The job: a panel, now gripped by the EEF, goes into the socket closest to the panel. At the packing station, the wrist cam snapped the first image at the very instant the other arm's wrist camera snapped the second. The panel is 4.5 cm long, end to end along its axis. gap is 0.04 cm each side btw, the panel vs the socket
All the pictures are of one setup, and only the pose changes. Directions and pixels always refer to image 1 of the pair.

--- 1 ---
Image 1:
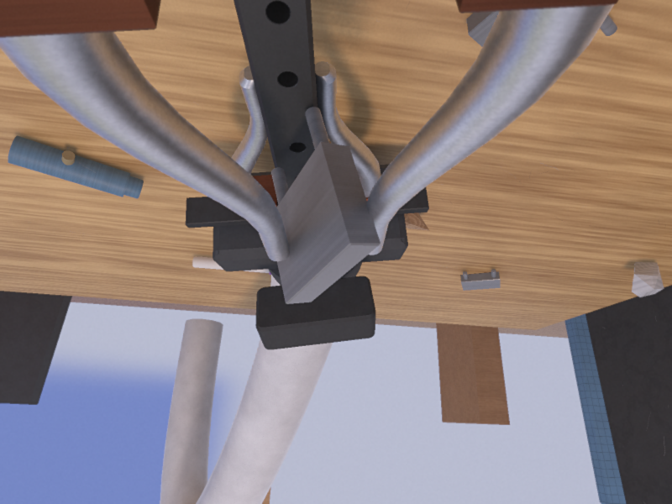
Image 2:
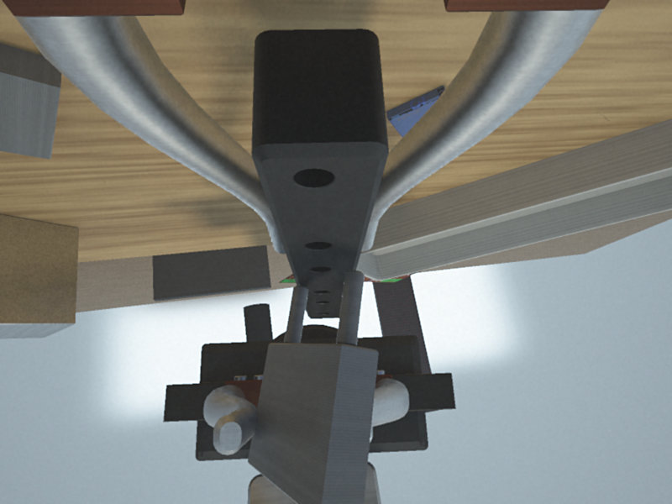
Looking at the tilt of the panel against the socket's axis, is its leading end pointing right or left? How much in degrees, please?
Left, 10°
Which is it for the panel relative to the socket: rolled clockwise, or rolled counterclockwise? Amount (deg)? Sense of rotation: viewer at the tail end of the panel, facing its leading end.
Clockwise, 29°
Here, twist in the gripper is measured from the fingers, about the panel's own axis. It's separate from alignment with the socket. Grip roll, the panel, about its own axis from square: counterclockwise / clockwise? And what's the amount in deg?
Clockwise, 29°
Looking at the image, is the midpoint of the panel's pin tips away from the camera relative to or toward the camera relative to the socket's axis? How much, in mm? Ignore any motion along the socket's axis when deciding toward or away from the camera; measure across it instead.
Away, 9 mm
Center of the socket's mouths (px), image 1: [293, 117]
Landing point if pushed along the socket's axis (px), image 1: [293, 139]
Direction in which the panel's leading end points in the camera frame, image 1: [-0.24, -0.89, 0.38]
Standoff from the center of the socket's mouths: 2 mm

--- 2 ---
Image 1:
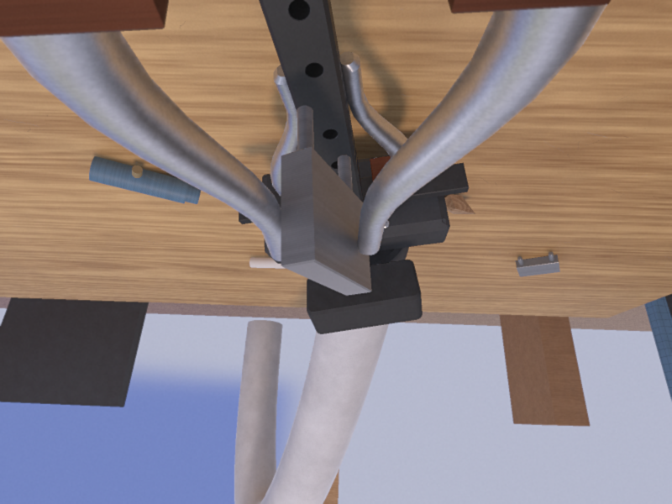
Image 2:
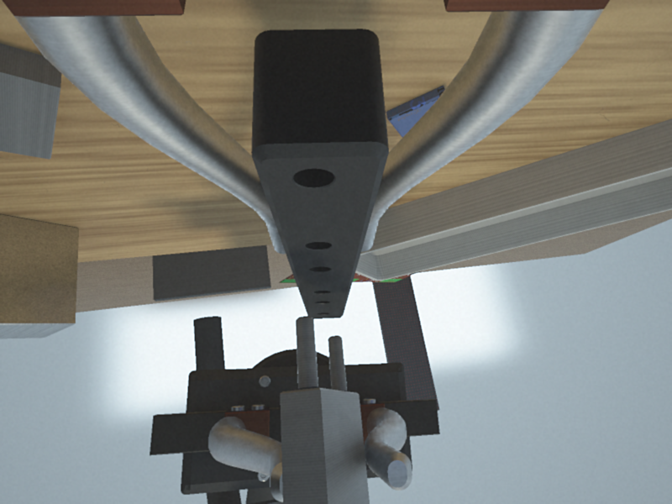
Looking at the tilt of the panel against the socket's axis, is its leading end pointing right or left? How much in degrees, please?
Right, 2°
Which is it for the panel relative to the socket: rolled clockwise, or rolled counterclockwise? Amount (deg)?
Counterclockwise, 16°
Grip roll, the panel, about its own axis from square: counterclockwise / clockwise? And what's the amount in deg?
Counterclockwise, 24°
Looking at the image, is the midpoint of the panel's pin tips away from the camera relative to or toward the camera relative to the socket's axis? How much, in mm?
0 mm
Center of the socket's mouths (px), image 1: [323, 105]
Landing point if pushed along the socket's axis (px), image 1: [323, 105]
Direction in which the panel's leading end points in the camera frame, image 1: [-0.05, -0.95, 0.31]
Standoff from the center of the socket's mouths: 12 mm

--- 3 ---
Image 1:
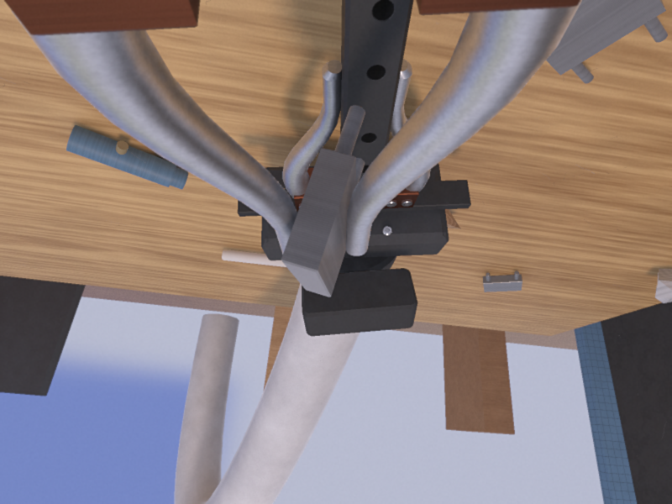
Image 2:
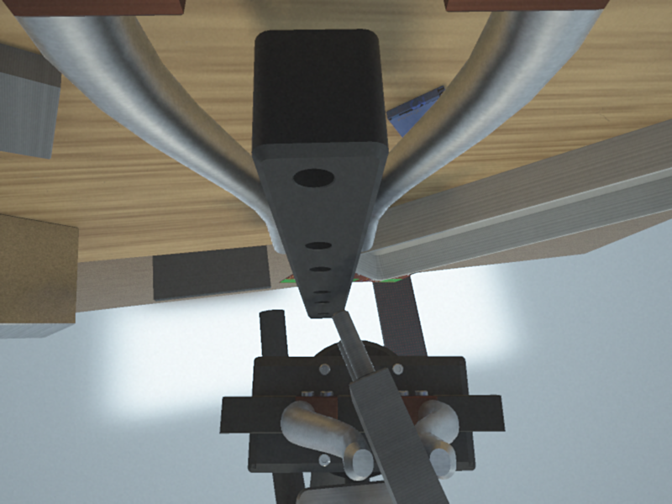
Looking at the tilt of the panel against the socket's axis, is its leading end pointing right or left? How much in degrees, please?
Right, 21°
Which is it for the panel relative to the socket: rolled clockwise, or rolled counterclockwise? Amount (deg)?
Counterclockwise, 2°
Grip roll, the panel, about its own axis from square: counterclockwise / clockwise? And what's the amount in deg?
Counterclockwise, 5°
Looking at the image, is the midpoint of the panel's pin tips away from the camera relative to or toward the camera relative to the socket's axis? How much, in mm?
Toward, 2 mm
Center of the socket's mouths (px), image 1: [372, 109]
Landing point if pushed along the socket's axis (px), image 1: [356, 105]
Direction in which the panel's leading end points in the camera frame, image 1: [0.30, -0.93, 0.23]
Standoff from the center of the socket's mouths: 12 mm

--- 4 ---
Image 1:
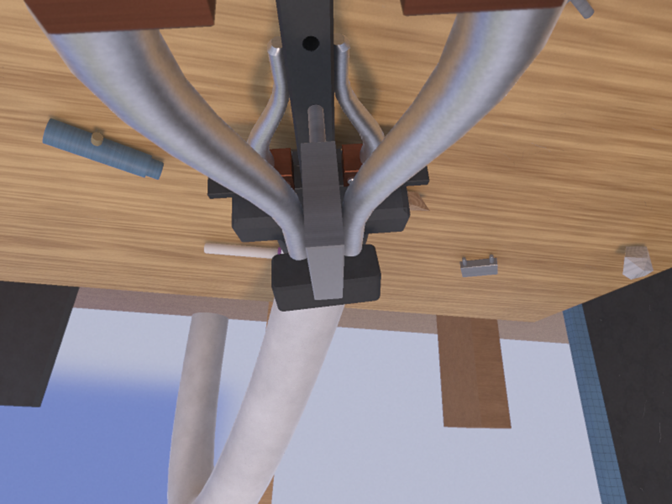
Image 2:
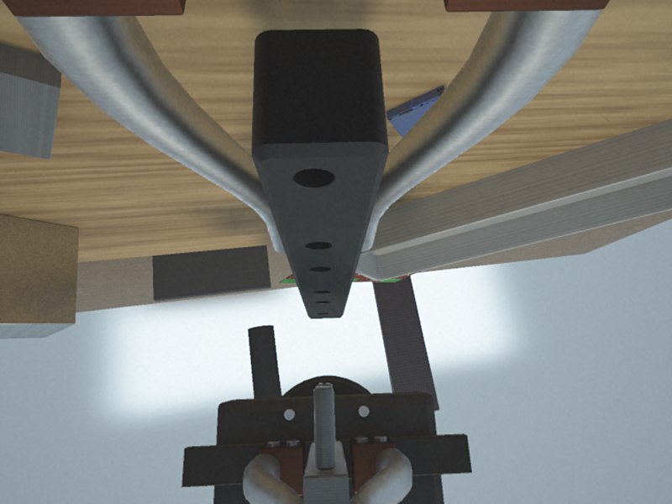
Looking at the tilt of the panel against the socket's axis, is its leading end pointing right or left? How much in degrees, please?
0°
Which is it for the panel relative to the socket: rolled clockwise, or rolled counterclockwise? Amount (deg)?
0°
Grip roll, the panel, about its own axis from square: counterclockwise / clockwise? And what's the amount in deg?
0°
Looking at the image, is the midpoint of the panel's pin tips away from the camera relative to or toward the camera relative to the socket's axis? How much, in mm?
0 mm
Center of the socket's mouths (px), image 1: [313, 80]
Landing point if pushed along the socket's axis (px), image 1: [313, 80]
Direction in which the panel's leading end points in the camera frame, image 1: [-0.07, -0.91, 0.41]
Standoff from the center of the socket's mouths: 26 mm

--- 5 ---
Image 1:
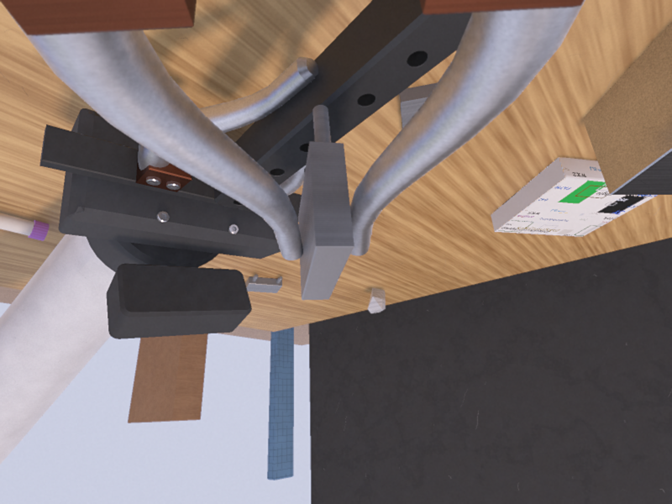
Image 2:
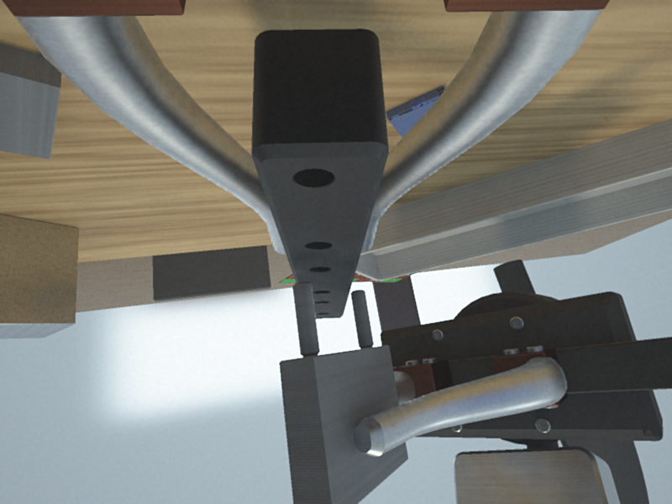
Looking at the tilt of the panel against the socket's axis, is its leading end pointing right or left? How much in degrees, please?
Right, 2°
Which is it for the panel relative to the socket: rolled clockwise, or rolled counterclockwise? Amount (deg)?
Counterclockwise, 32°
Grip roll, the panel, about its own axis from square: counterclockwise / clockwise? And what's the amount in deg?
Clockwise, 10°
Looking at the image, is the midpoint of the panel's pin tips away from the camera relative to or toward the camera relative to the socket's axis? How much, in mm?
Away, 3 mm
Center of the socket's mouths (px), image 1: [334, 126]
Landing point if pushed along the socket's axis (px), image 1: [313, 134]
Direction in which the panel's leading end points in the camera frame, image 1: [-0.07, -0.91, 0.41]
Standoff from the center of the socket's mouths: 3 mm

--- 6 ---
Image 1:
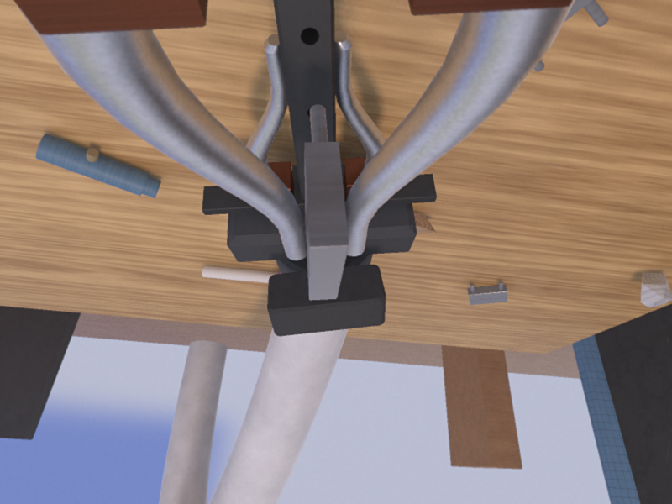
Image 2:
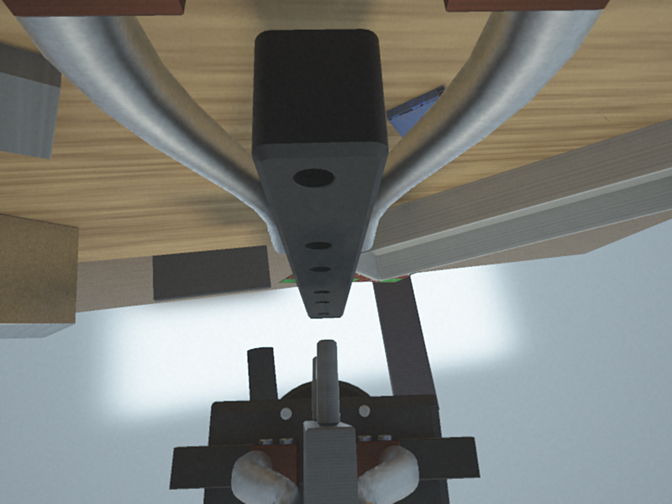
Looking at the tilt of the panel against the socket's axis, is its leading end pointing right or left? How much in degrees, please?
Left, 1°
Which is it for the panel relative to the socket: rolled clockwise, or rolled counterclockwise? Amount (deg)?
Clockwise, 4°
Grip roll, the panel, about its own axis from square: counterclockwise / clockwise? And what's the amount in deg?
Clockwise, 4°
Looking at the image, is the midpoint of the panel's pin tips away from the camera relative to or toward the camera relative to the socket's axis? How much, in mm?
Away, 9 mm
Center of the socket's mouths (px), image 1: [312, 78]
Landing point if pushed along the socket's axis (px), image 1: [314, 101]
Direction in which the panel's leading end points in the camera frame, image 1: [-0.07, -0.91, 0.41]
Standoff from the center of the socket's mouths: 18 mm
